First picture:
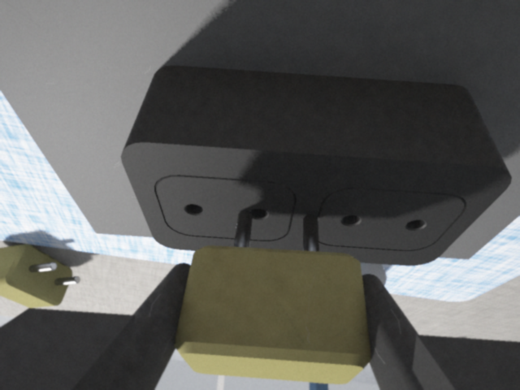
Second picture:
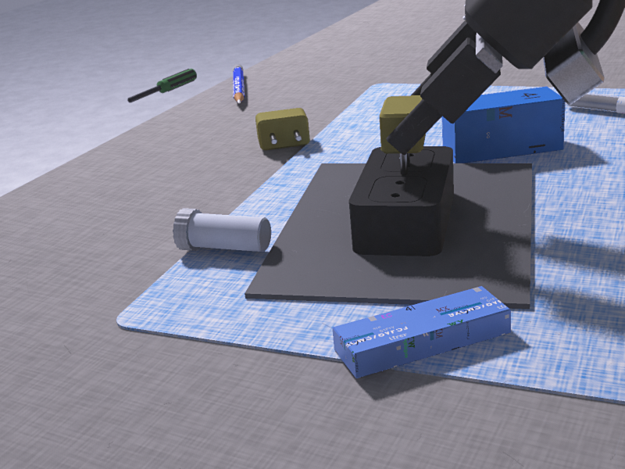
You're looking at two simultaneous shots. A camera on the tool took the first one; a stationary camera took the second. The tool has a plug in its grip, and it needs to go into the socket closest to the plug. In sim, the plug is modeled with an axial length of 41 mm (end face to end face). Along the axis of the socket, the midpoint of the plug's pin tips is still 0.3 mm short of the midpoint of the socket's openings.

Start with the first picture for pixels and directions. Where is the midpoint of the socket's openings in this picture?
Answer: (226, 212)
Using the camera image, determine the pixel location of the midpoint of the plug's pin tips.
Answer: (277, 216)
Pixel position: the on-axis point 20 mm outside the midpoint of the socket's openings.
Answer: (217, 276)
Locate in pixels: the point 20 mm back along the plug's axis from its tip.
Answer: (274, 281)
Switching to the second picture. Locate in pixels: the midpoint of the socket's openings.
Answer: (408, 160)
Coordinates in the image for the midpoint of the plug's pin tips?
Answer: (405, 168)
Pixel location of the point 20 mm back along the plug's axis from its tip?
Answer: (404, 137)
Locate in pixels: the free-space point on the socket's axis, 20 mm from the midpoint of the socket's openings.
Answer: (406, 130)
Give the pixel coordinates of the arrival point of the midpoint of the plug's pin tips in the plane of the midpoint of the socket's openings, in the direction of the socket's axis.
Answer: (405, 169)
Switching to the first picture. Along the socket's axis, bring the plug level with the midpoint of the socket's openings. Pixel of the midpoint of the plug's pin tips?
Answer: (277, 215)
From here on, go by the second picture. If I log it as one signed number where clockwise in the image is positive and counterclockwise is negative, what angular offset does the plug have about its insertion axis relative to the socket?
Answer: -3°
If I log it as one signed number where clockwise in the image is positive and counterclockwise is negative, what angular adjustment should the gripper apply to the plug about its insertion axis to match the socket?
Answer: 3°
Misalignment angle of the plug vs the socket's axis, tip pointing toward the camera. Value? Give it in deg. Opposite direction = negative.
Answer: 1
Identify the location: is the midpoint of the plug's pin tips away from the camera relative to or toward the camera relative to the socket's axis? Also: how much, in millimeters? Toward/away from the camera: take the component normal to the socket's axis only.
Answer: Toward, 15.0 mm
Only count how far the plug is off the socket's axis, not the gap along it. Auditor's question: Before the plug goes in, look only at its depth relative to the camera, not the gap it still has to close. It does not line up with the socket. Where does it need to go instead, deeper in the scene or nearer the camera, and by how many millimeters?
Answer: Deeper in the scene, 15.0 mm
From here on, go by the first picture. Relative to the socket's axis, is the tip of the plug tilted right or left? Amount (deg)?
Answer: Right, 1°
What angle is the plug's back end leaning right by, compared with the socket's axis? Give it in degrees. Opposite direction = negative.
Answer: -1
